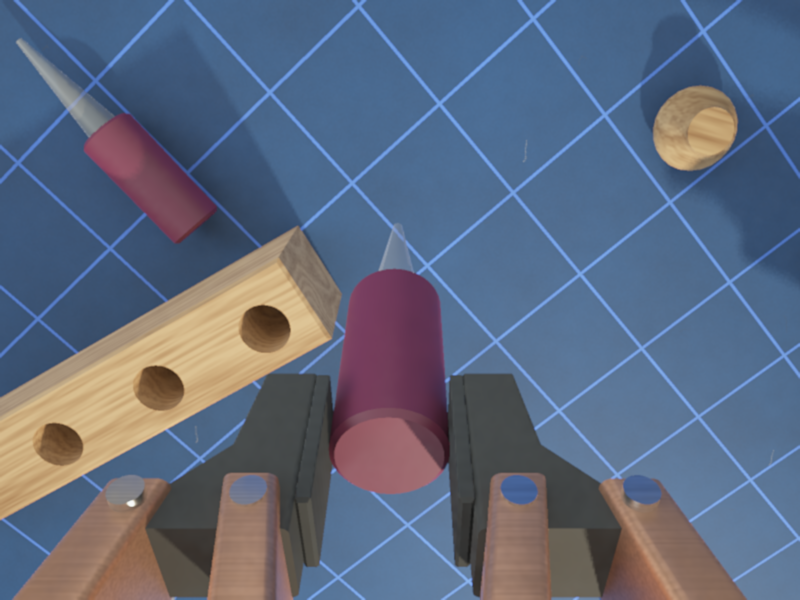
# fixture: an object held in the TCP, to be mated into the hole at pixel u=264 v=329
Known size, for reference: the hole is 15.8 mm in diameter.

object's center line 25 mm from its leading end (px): (395, 279)
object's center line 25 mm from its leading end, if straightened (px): (399, 251)
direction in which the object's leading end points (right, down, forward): [0.00, -0.56, 0.83]
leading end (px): (397, 226)
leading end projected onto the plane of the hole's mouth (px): (396, 209)

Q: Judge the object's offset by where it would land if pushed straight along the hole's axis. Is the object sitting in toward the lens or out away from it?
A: in

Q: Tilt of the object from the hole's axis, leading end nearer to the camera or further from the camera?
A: nearer
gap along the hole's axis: 23.3 mm
